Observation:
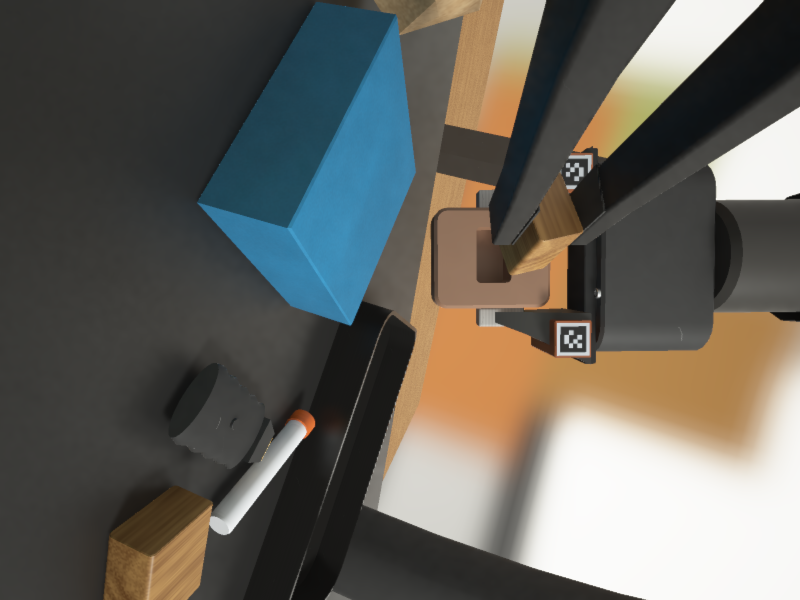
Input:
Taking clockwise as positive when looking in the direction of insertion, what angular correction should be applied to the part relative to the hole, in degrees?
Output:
13°

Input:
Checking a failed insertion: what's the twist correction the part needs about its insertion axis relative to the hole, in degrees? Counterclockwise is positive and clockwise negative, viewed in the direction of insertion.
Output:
-13°

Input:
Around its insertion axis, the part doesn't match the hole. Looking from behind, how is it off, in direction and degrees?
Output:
Counter-clockwise by 13°

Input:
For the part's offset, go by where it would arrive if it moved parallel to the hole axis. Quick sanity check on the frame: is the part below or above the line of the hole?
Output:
Above

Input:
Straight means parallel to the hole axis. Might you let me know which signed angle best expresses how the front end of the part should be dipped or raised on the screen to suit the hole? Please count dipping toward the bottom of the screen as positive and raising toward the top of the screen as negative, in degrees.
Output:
-19°

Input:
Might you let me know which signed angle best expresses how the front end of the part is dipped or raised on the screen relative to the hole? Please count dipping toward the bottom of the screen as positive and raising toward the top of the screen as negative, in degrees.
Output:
+19°

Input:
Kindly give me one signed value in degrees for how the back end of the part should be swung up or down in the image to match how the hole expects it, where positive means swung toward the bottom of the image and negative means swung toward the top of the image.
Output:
+19°

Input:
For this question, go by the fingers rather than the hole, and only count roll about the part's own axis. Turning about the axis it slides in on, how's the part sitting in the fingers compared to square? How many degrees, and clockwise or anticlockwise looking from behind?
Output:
13 degrees anticlockwise

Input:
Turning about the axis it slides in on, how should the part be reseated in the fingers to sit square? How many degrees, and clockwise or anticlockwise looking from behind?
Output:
13 degrees clockwise

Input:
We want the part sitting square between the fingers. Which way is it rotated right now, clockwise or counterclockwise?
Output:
Right now it's rotated counterclockwise, by 13°.

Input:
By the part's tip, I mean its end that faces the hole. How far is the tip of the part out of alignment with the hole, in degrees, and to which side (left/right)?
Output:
2 degrees, left

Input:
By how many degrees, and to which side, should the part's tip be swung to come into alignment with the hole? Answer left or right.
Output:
2 degrees, right

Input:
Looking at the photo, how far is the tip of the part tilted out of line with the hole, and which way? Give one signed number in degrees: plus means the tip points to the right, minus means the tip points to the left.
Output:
-2°
